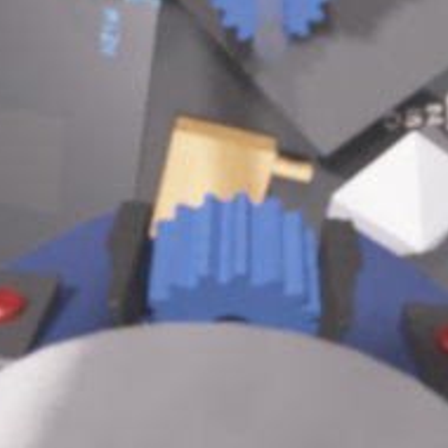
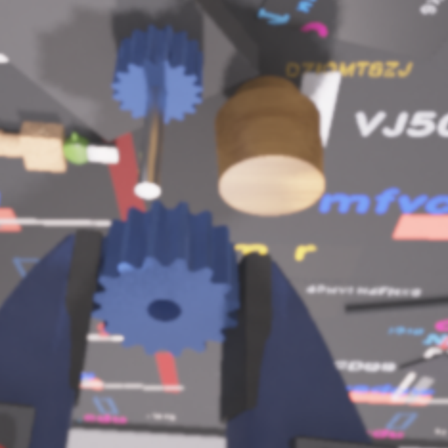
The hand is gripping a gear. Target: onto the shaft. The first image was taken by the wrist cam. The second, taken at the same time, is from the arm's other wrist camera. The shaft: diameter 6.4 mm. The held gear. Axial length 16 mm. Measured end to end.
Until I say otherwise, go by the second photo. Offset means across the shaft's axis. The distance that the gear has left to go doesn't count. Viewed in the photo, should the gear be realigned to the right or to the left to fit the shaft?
Left

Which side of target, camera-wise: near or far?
Near.

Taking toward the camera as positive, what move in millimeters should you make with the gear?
-25 mm

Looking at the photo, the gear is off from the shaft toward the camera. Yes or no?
Yes

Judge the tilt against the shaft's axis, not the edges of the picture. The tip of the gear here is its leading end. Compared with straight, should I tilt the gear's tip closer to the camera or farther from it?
Closer to the camera.

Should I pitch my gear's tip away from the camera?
No.

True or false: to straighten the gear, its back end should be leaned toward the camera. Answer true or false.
false
